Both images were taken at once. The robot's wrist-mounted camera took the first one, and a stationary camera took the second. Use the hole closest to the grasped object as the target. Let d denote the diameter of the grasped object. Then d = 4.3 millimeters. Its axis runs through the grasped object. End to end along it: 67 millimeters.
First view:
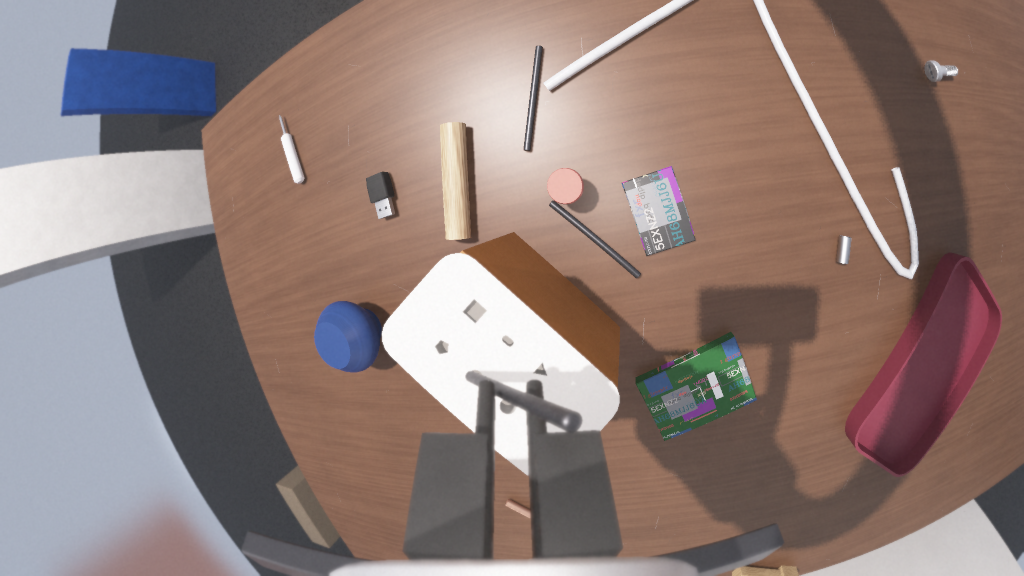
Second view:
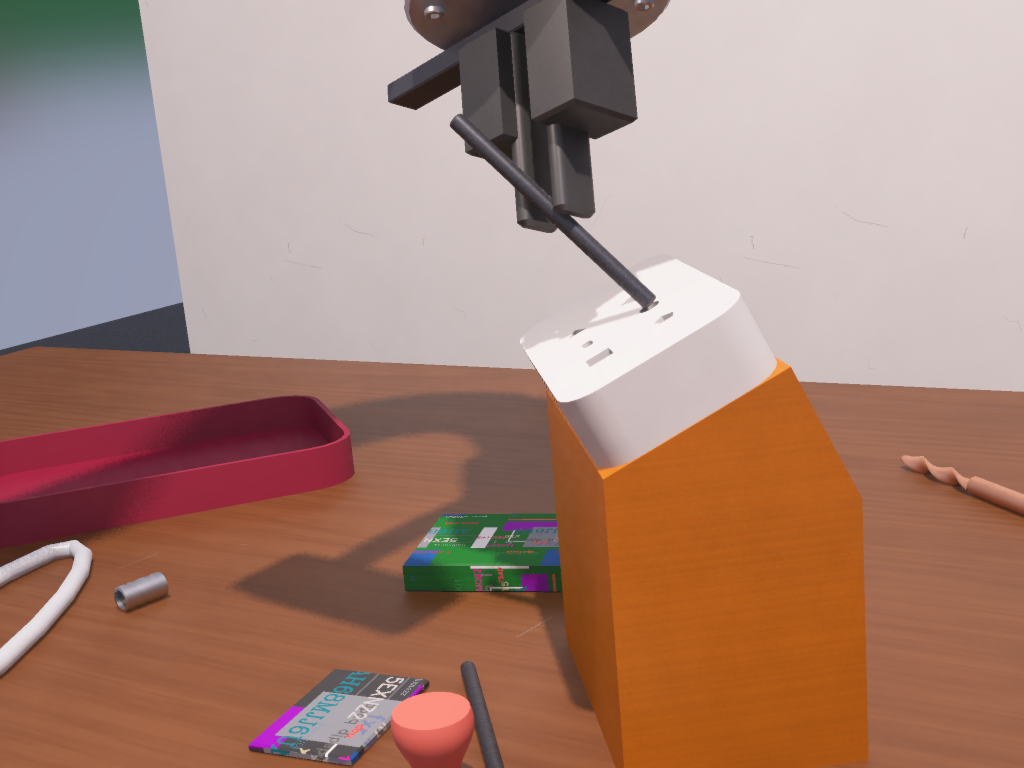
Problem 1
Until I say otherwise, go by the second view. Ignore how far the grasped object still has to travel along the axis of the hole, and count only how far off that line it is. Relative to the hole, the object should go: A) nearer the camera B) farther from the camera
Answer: B

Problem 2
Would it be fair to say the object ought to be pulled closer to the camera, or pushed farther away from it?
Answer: pushed

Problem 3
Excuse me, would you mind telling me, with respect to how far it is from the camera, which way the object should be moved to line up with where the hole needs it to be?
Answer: Farther from the camera

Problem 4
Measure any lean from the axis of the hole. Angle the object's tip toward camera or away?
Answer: away

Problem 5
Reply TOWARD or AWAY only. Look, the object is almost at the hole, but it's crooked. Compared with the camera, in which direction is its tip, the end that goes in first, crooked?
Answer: TOWARD

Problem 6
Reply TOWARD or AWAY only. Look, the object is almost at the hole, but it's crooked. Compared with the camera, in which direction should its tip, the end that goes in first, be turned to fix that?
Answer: AWAY

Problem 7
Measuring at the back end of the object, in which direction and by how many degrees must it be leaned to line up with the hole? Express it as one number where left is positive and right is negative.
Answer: -17°

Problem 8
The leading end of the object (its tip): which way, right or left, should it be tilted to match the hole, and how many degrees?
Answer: Left, 17°

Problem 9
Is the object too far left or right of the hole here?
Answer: right
